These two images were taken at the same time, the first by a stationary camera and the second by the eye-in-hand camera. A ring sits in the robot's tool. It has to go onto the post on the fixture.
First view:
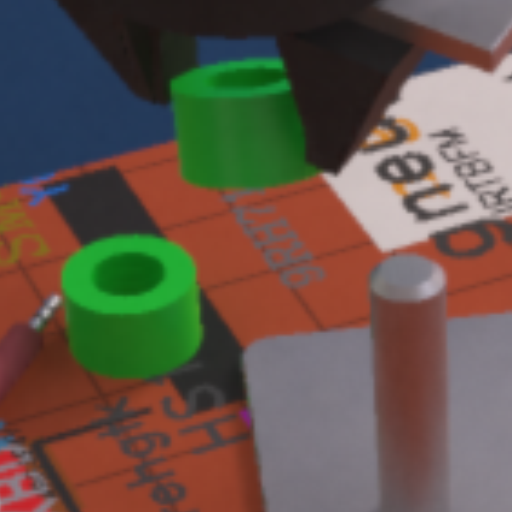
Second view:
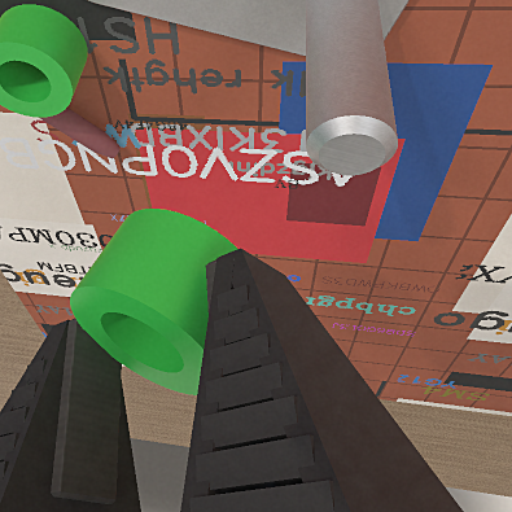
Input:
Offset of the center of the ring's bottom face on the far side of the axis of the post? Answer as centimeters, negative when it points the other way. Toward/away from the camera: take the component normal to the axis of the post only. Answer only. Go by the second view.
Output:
1.84
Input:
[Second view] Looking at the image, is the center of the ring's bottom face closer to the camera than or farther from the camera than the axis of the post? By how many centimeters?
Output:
farther, 1.84 cm
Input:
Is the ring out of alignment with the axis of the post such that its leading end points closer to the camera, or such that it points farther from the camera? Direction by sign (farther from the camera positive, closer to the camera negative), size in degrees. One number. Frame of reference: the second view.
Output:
5
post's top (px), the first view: [406, 270]
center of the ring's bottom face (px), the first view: [256, 169]
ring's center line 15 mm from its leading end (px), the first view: [247, 90]
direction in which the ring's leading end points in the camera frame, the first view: [0.06, 0.92, 0.38]
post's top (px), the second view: [351, 155]
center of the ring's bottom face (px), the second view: [188, 262]
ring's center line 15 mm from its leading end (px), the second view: [148, 331]
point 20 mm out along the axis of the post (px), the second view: [359, 263]
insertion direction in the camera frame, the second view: [0.17, -0.75, 0.63]
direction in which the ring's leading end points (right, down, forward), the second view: [0.48, -0.64, 0.60]
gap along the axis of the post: 1.19 cm
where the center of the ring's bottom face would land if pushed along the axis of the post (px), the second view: [196, 209]
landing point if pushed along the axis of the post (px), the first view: [260, 220]
